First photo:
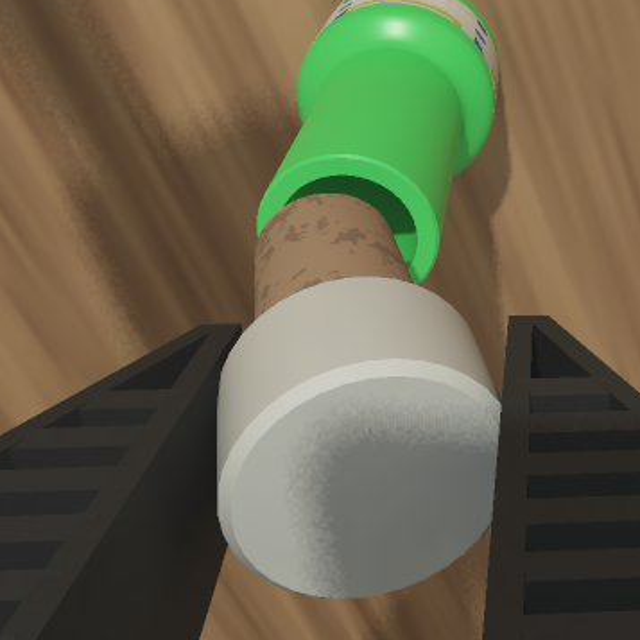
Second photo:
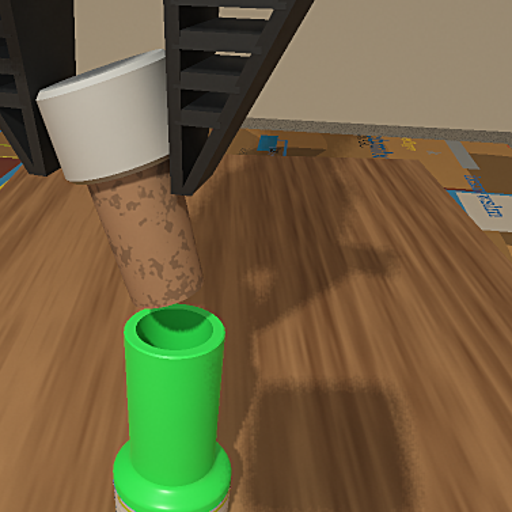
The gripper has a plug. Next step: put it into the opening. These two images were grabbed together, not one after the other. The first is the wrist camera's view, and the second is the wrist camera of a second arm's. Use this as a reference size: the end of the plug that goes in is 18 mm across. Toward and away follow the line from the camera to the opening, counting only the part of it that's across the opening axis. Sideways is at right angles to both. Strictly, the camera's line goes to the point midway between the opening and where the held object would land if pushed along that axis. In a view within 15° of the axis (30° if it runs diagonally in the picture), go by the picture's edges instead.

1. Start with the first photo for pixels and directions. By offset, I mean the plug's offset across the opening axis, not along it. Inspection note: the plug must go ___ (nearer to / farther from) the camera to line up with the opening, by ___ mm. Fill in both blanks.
Farther from, 4.3 mm
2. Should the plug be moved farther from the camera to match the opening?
Yes
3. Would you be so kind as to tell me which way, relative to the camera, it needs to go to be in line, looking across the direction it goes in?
Away from the camera
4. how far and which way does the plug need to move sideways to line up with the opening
1.8 mm right
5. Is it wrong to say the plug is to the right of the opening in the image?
Yes
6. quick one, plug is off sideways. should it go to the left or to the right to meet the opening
to the right
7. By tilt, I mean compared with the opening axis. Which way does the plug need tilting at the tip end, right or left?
Right
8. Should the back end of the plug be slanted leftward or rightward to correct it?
It should be slanted leftward.
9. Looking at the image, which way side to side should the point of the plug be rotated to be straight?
Right
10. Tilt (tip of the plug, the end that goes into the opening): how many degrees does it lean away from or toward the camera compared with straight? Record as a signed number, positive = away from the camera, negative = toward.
9°
